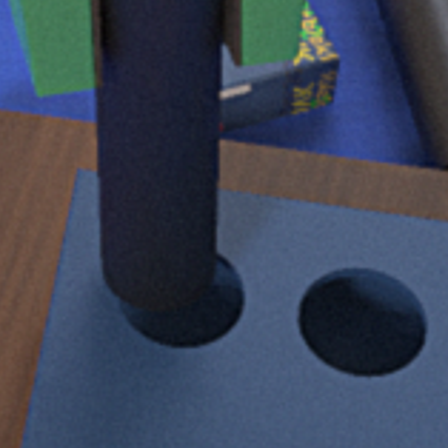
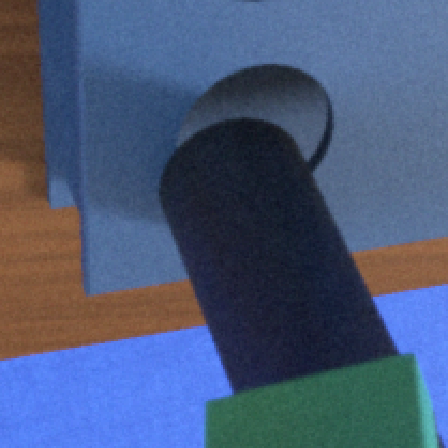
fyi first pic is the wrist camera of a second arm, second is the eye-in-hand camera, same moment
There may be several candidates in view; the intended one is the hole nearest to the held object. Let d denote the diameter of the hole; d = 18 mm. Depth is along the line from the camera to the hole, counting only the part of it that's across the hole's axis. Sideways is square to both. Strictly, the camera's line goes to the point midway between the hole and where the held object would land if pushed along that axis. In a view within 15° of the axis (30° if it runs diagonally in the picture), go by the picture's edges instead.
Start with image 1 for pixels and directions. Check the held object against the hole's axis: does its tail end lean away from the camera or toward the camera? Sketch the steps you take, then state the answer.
Tip at (158, 264)
50 mm back along its center line: (157, 25)
If it were straight, that would be at (175, 39)
The difference has a component of 12.5 px away from the camera
At about 6.17 px/mm, that's 12.5 / 6.17 = 2.0 mm
Its tail end leans asin(2.0 / 50) = 2° that way, so its tip points toward the camera
Final answer: Away
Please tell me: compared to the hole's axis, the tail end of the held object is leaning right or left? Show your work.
Tip at (158, 264)
50 mm back along its center line: (157, 25)
If it were straight, that would be at (175, 39)
The difference has a component of 18.4 px left
At about 8.1 px/mm, that's 18.4 / 8.1 = 2.3 mm
Its tail end leans asin(2.3 / 50) = 3° that way, so its tip points right
Final answer: Left
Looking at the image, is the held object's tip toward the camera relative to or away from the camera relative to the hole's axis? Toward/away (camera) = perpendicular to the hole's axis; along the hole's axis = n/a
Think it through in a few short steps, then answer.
Image 1: tip at (158, 264), hole at (181, 293)
Image 2: tip at (231, 181), hole at (255, 138)
Let g be the gap along the axis, d the offset away from image 1's camera, and s the offset to the right in image 1
s ≈ -3.6 mm
In image 1 it looks 3.9 mm out along the axis: 0.55 g + 0.84 d + 0.01 s = 3.9
In image 2 it looks 2.6 mm out along the axis: 0.61 g - 0.32 d - 0.73 s = 2.6
Solving: g = 1.8 mm, d = 3.5 mm
Final answer: Away
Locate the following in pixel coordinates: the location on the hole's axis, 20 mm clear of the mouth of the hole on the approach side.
(188, 212)
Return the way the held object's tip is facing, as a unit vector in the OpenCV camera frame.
[0.08, 0.67, 0.74]
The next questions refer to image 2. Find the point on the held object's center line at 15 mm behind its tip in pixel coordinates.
(268, 267)
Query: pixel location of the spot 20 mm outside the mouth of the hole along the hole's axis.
(316, 243)
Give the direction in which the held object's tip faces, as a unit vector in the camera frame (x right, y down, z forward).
[-0.23, -0.73, 0.65]
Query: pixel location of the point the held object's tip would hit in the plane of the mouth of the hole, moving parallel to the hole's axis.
(226, 172)
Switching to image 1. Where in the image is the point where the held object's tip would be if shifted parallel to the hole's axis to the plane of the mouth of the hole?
(157, 271)
